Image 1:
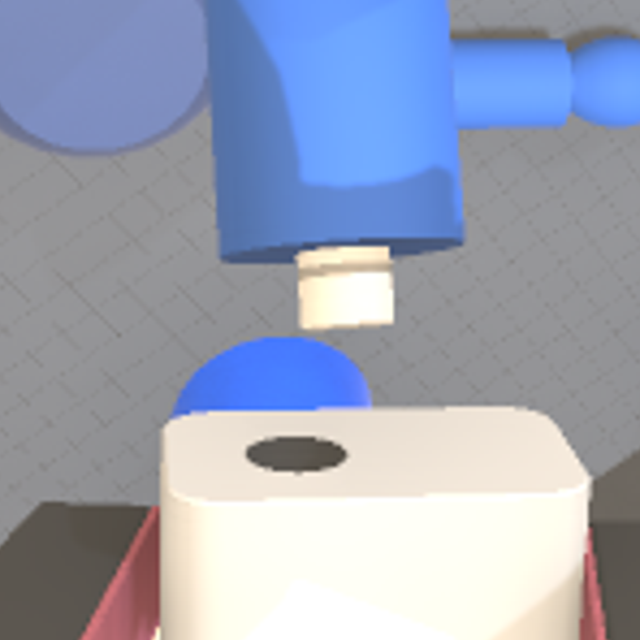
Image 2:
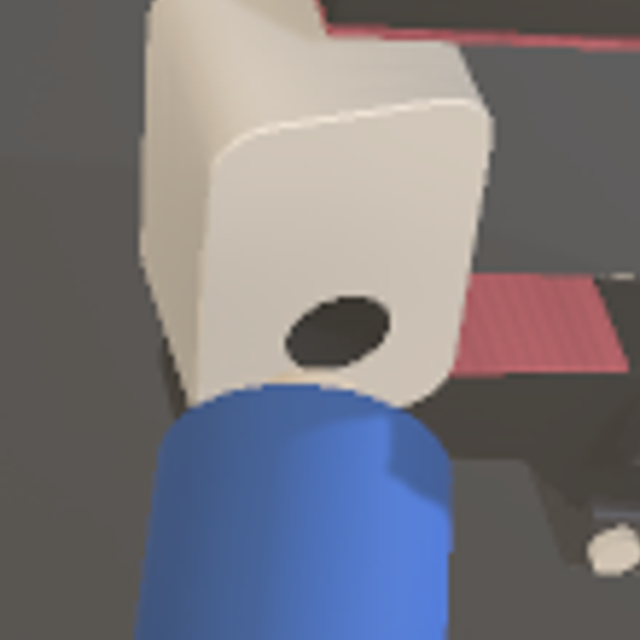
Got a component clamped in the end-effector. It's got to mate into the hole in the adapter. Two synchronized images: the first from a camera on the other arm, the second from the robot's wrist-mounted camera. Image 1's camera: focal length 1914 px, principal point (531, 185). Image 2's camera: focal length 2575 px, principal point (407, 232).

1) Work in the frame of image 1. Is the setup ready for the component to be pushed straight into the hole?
Not yet. Tilt the component's tail end 5.6° right and 19.7° to the near side, pivoting on its tip. Shift the component 3.7 mm left and 5.4 mm to the near side. Then slide it straight in.
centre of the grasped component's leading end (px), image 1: (348, 326)
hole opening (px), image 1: (296, 453)
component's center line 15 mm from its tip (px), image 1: (335, 138)
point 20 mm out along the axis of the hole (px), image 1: (304, 200)
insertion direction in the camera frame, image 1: [-0.05, 0.98, 0.21]
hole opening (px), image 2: (338, 334)
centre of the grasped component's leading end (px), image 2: (311, 400)
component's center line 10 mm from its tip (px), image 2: (300, 524)
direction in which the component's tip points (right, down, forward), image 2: [0.04, -0.76, 0.65]
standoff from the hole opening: 8.7 mm
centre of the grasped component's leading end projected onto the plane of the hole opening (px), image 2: (275, 306)
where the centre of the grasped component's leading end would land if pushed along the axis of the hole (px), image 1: (344, 430)
